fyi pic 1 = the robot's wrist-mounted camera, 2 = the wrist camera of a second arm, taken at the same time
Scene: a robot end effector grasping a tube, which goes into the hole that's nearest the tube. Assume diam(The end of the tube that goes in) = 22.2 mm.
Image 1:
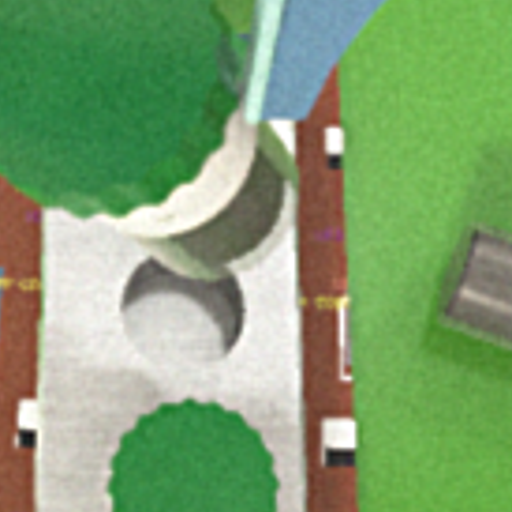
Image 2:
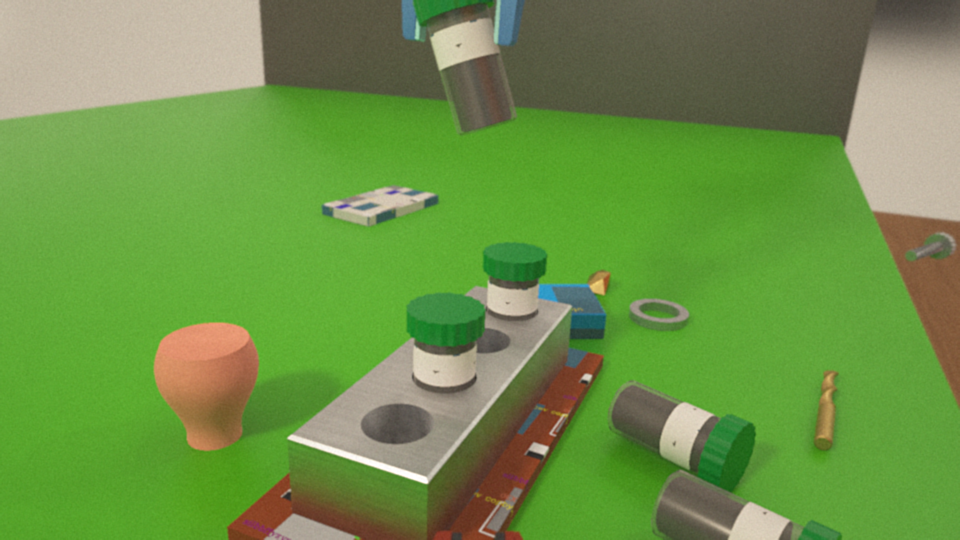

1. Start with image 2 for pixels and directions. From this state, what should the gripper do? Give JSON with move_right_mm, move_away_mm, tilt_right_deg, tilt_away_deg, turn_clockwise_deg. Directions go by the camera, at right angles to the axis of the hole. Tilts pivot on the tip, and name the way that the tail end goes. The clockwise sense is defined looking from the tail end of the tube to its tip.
{"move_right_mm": 1.0, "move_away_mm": 1.7, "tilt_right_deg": 18, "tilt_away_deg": -9, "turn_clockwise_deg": 0}
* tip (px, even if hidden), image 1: (216, 196)
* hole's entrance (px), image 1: (183, 308)
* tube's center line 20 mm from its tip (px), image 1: (170, 149)
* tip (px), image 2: (487, 128)
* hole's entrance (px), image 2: (481, 339)
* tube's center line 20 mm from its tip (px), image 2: (472, 72)
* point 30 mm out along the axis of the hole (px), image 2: (484, 270)
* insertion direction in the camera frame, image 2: [-0.04, 0.94, 0.34]
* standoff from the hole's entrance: 85.3 mm
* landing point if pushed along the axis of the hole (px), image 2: (479, 341)
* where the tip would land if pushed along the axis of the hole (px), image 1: (181, 319)
